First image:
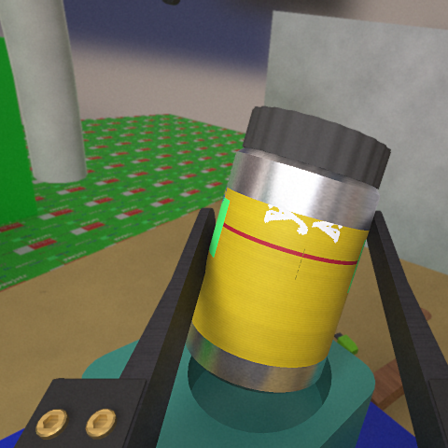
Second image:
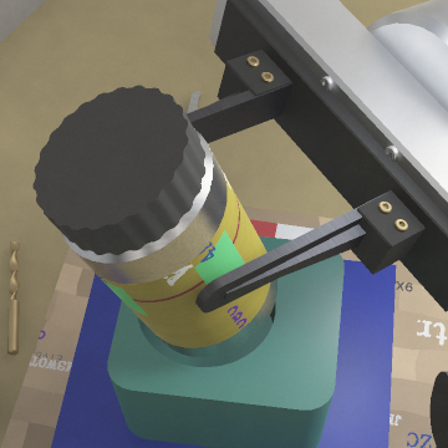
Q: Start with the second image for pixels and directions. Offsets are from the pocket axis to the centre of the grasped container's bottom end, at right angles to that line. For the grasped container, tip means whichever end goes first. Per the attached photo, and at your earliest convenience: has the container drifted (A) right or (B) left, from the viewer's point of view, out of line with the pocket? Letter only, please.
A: A
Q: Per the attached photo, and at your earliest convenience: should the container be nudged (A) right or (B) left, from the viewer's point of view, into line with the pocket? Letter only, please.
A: B
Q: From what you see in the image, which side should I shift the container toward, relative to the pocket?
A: The left
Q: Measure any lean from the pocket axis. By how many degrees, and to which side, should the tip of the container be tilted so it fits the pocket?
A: 19° to the left
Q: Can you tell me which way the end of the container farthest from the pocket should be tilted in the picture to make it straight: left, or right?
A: Right
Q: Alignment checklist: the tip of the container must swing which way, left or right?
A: left
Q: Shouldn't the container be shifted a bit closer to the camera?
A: No
